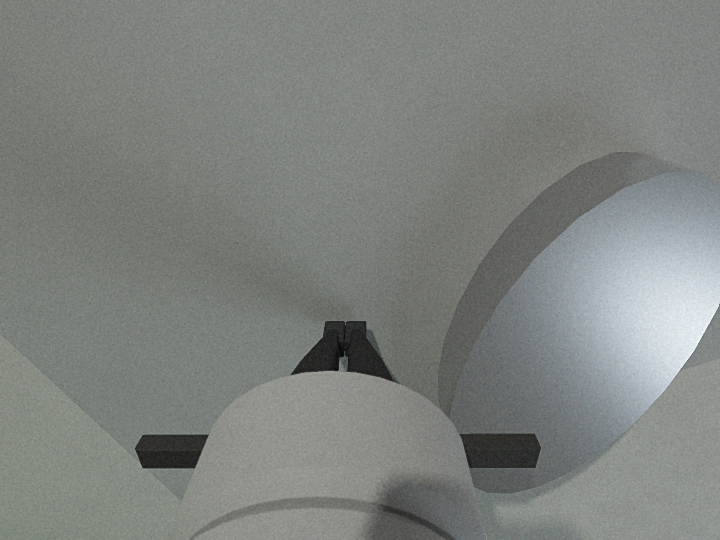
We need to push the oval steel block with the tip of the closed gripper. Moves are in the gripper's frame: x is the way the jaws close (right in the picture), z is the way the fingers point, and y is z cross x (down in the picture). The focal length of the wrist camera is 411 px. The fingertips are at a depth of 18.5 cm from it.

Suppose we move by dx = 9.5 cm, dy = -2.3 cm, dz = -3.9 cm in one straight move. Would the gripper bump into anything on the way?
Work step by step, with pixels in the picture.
Path of the gripper's tip: (345, 328) to (619, 339)
Height above the table: 0.5 cm to 4.4 cm
After 4.5 cm, a finger hits the oval steel block at (471, 353).
Answer: Yes.
